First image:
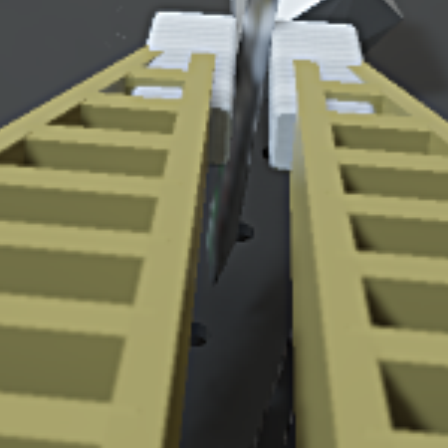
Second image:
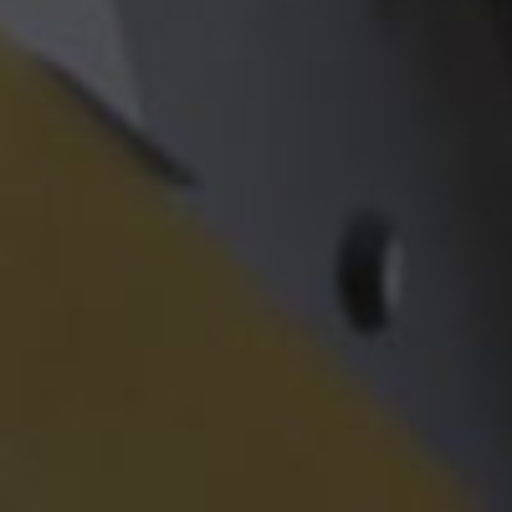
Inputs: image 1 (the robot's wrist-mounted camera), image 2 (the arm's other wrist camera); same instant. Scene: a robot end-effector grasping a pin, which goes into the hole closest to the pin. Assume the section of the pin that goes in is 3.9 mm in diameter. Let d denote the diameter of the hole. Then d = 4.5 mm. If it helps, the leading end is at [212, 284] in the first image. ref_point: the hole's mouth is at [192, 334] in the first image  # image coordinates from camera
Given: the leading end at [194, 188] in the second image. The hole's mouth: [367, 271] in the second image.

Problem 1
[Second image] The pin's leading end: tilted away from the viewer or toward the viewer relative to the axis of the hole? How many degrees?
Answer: toward, 8°
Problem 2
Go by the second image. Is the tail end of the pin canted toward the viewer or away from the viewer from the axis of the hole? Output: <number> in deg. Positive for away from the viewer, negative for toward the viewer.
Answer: +8
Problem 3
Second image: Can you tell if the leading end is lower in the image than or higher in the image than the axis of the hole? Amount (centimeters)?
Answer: higher, 0.17 cm
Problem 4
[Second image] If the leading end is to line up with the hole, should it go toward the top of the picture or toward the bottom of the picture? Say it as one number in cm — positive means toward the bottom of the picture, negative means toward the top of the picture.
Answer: +0.17
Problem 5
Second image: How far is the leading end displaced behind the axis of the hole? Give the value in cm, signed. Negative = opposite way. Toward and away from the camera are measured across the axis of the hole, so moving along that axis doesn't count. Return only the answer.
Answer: -0.14
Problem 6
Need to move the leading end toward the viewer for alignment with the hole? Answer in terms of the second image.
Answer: no
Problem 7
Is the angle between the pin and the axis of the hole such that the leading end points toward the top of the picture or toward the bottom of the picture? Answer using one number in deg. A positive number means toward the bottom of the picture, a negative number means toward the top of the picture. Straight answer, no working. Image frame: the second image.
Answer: +14
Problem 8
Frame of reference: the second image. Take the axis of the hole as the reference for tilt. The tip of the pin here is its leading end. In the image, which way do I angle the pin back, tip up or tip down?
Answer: Tip up
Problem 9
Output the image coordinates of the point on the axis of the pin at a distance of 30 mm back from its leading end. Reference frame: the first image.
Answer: [254, 47]
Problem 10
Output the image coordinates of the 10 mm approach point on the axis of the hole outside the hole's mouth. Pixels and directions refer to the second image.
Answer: [116, 223]
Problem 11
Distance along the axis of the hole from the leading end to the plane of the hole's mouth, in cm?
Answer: 0.77 cm
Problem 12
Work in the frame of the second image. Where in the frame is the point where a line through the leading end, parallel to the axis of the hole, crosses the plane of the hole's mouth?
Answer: [389, 225]
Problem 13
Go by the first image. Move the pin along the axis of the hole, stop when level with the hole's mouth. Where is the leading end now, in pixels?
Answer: [209, 335]
